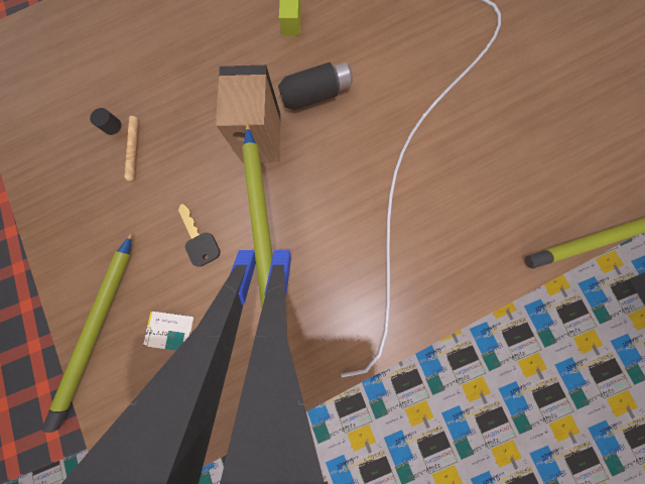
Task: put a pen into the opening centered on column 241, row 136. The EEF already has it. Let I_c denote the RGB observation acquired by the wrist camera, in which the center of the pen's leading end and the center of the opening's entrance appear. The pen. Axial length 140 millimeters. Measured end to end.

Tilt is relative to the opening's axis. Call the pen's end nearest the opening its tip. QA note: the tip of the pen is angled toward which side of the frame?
Left
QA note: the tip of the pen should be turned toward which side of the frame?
Right
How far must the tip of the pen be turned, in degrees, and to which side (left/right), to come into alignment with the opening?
9 degrees, right
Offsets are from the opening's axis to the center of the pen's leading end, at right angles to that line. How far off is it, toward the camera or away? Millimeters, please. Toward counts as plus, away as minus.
+14 mm
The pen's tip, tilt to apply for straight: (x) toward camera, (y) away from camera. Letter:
x
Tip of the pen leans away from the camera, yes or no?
Yes
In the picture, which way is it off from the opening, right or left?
right
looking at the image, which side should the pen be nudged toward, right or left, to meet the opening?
left
